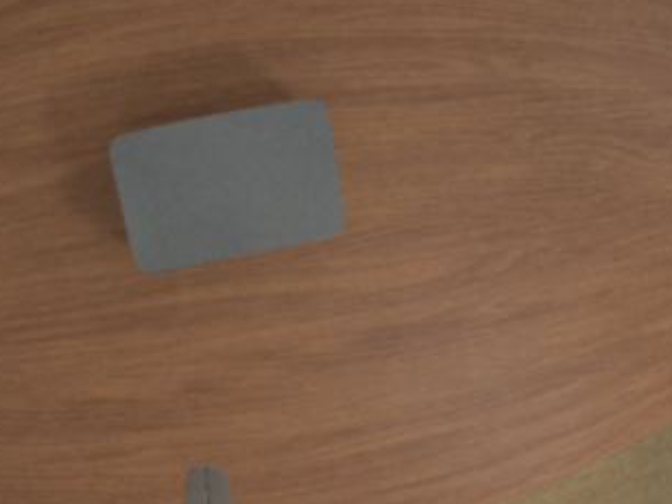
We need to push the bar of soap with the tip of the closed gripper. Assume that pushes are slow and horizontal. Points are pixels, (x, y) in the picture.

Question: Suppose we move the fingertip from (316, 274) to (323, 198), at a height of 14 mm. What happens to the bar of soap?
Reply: It slides, and turns counterclockwise by about 20° (seen from above).

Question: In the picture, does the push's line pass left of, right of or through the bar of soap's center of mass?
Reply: Right of it

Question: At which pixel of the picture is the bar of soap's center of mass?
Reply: (228, 182)

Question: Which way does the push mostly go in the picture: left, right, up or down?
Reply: up
